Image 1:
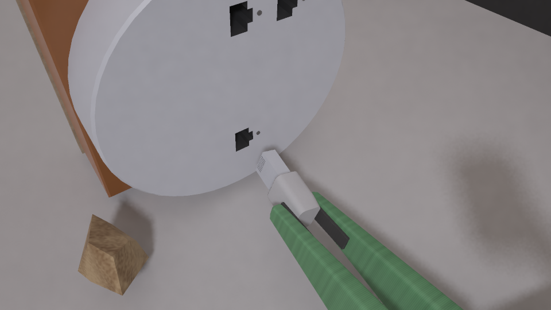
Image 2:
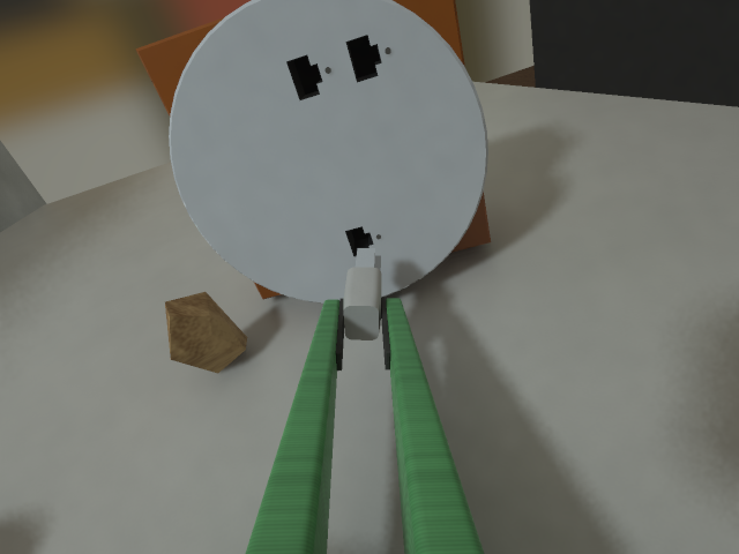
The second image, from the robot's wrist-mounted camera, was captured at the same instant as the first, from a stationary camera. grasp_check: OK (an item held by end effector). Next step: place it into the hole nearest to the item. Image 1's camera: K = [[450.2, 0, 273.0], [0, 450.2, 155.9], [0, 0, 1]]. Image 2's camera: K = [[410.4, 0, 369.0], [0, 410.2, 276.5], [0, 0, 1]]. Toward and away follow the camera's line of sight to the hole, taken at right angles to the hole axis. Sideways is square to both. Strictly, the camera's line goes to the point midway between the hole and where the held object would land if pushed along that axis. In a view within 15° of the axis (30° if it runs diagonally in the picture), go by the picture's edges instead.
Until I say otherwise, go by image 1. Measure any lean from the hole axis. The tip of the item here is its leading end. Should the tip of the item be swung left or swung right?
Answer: It should be swung left.
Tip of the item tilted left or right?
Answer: Right
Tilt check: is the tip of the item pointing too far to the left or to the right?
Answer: right
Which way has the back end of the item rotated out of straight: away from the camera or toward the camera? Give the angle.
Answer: Away from the camera, 2.2°
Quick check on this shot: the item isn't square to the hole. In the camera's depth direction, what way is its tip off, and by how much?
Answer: Toward the camera, 2.2°
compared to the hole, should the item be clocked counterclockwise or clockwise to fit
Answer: counterclockwise
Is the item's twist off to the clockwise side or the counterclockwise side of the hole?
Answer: clockwise
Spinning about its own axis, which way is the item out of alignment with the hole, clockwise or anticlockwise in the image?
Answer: It's out clockwise.
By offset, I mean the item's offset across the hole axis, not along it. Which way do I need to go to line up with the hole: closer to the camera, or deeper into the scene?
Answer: Closer to the camera.
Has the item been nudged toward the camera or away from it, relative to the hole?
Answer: Away from it
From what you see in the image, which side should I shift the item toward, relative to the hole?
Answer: The left
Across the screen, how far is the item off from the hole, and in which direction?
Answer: 2 mm to the right
